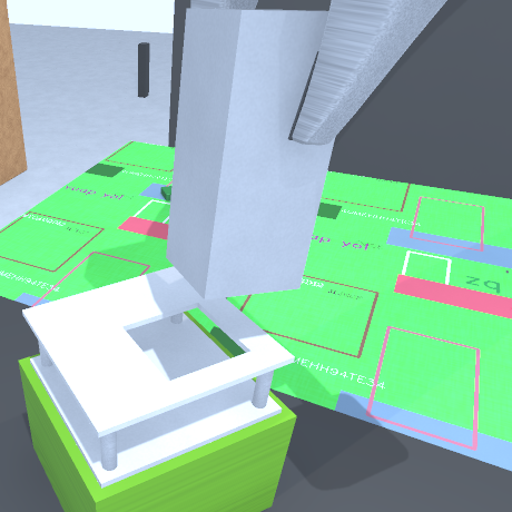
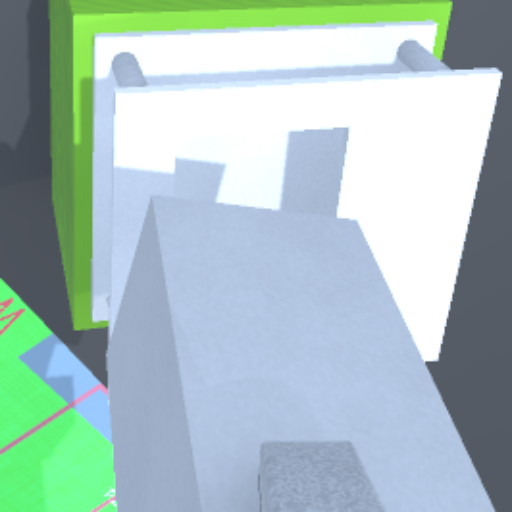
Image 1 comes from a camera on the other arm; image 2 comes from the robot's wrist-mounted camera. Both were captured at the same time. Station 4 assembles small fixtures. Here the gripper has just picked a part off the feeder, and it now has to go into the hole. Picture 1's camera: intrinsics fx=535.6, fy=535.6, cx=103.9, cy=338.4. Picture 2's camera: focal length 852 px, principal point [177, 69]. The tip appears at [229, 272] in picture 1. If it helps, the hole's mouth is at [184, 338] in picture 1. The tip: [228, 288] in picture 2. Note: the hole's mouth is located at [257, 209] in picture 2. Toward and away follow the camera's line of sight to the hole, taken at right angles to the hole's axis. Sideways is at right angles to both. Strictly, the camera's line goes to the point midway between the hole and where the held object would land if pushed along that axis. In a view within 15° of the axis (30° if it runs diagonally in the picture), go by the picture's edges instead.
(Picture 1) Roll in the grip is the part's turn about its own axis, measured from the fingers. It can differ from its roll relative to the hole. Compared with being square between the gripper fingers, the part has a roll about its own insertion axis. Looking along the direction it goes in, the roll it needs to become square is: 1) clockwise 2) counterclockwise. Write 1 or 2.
2

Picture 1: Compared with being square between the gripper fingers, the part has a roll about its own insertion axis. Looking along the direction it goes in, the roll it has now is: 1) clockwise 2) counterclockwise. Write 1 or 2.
1

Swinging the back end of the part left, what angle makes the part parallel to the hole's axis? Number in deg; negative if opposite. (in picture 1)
1

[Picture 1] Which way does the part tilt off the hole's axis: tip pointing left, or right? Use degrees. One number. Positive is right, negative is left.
-1

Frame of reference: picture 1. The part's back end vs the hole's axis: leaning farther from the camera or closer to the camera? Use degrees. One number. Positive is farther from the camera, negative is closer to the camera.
7

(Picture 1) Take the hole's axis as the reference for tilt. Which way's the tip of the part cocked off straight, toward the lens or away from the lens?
Toward

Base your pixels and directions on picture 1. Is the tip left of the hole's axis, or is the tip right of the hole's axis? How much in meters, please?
Right, 0.012 m

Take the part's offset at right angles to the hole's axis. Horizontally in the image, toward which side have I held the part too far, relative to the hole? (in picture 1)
The right.

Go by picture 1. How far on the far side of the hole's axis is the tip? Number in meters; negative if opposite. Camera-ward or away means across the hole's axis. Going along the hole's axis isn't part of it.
0.005

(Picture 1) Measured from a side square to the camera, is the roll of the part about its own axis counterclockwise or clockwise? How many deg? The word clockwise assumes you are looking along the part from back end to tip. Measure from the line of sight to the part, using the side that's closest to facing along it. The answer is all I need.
Counterclockwise, 30 degrees

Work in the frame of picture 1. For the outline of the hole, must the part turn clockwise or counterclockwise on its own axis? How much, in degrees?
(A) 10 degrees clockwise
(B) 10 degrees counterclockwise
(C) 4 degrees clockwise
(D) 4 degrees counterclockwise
B

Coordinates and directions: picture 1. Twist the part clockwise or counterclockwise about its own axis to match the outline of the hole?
Counterclockwise
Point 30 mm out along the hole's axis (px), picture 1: [190, 260]
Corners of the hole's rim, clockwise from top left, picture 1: [122, 326], [197, 302], [251, 350], [168, 381]
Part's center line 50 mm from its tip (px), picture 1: [255, 97]
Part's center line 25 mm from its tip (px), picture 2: [263, 433]
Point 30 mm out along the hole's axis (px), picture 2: [319, 323]
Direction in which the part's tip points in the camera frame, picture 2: [-0.12, -0.49, 0.86]
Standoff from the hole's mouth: 0.024 m
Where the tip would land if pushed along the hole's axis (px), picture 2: [190, 199]
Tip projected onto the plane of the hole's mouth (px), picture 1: [221, 333]
